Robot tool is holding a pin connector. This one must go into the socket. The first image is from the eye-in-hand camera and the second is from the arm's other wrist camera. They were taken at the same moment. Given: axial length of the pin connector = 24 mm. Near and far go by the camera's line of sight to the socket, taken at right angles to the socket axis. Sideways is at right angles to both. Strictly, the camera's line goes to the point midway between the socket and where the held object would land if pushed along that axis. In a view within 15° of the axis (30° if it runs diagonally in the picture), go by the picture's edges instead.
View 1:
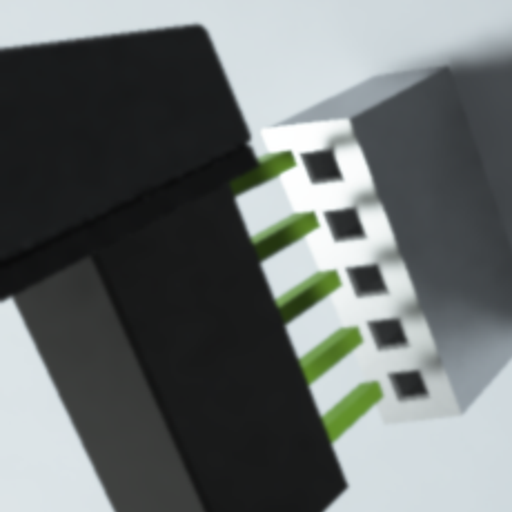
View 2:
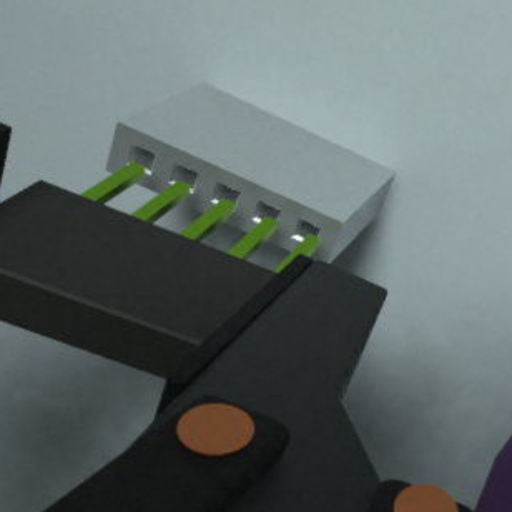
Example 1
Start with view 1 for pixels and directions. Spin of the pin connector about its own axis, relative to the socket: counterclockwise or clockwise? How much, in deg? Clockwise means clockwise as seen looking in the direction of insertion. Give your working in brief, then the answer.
Across its leading end, its midline runs from (282, 149) to (375, 397)
Matched to the socket, that would run from (282, 149) to (375, 397)
So it's rolled about 0°
Answer: 0°

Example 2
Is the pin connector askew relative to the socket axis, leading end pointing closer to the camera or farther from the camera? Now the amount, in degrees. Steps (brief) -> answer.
If it were straight, the pin connector would be seen about 39° from end-on
It's seen about 36° from end-on
Its back end leans 39 - 36 = 3° closer to the camera, so its leading end points farther from the camera
Answer: Farther, 3°

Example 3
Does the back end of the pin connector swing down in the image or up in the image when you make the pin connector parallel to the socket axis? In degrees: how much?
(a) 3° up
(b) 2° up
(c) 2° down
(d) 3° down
c
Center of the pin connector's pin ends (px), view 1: (330, 278)
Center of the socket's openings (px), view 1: (367, 280)
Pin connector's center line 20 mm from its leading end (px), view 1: (162, 391)
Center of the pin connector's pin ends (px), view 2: (227, 206)
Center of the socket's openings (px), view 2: (225, 196)
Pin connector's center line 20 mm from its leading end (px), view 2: (114, 302)
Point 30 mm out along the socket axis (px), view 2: (24, 335)
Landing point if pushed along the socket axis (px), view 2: (240, 196)
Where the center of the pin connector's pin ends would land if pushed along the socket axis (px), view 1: (349, 264)

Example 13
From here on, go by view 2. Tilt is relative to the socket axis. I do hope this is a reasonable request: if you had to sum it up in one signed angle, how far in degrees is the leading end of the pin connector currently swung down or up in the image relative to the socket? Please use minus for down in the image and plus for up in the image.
+4°
